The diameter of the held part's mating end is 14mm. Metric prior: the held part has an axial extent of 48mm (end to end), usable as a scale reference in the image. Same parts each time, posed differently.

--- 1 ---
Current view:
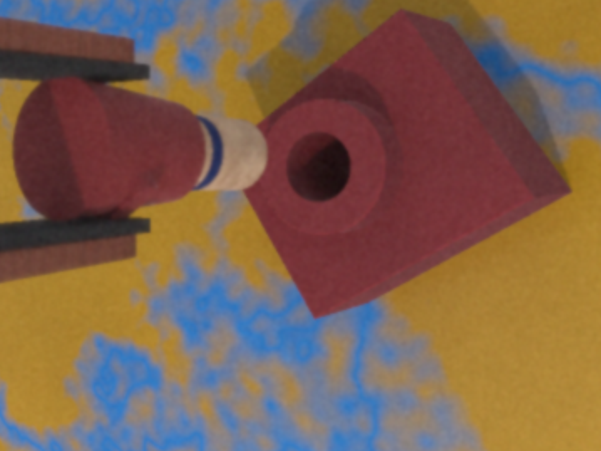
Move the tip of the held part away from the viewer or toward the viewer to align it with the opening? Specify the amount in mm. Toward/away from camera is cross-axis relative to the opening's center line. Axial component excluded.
toward, 5.9 mm

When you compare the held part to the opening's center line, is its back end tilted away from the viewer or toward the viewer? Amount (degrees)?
away, 2°

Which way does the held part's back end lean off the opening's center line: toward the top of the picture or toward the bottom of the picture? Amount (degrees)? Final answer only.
up, 2°
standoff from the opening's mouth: 20.7 mm

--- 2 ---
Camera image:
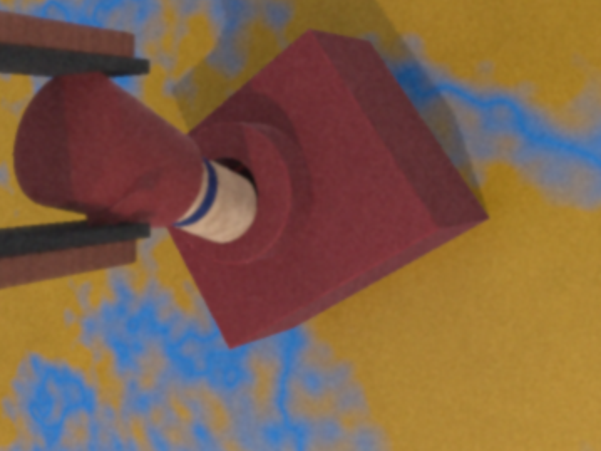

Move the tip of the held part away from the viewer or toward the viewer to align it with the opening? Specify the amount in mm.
away, 1.4 mm

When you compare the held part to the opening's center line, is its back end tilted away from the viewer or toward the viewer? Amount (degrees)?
toward, 3°

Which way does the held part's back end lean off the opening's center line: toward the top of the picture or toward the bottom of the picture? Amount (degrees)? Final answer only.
up, 17°
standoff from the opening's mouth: 2.1 mm

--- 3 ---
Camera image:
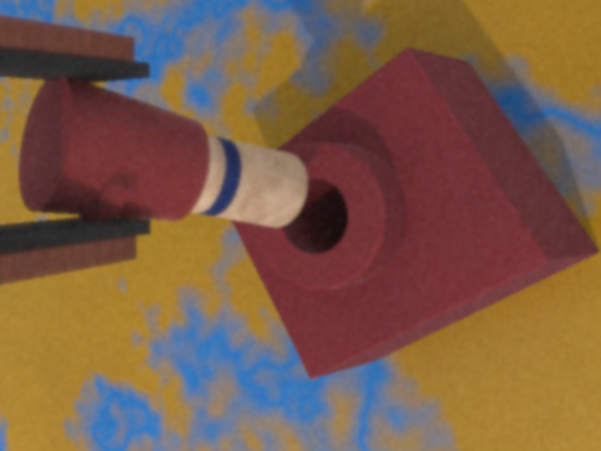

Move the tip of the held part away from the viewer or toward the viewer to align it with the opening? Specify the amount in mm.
away, 0.4 mm

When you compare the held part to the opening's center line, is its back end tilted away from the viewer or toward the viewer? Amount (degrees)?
away, 18°

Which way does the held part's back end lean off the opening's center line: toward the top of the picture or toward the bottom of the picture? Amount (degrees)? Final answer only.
up, 10°
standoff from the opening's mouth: 10.6 mm

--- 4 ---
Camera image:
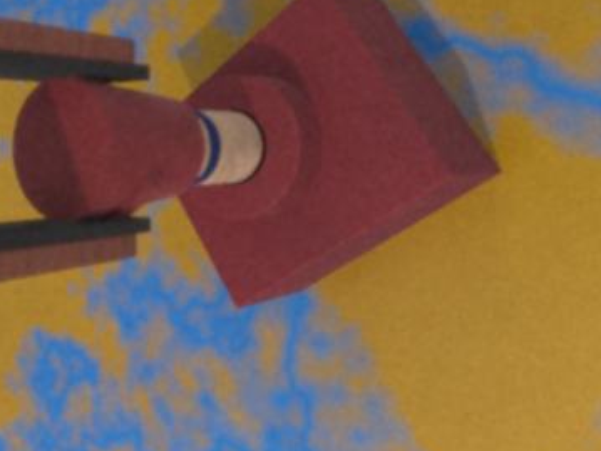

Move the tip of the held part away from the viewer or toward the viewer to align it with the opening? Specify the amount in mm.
0.0 mm

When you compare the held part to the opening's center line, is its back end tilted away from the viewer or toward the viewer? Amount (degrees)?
0°

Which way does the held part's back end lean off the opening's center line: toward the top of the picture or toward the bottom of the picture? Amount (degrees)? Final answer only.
0°
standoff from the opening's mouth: 0.1 mm

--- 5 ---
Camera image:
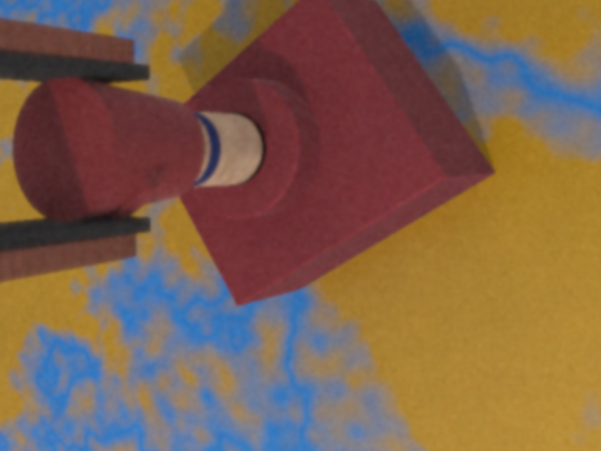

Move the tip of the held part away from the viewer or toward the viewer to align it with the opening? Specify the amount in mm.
away, 2.2 mm

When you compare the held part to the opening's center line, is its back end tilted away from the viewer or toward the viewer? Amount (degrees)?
0°

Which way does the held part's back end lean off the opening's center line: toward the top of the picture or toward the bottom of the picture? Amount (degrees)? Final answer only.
up, 1°
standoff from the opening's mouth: 3.8 mm

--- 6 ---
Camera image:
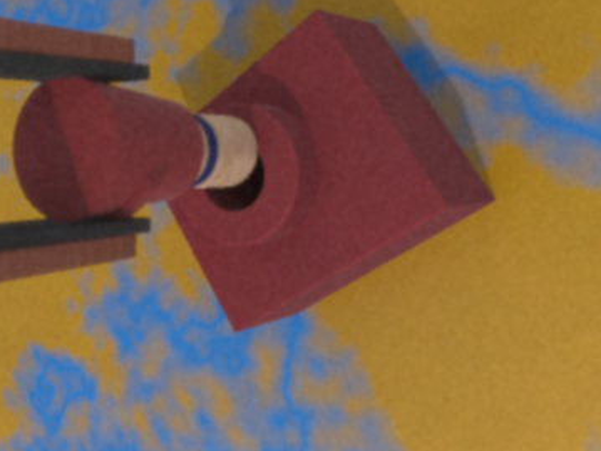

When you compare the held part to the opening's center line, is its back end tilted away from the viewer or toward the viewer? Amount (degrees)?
toward, 1°

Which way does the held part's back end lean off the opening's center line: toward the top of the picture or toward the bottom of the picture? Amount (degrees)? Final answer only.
up, 1°
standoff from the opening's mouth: 1.4 mm
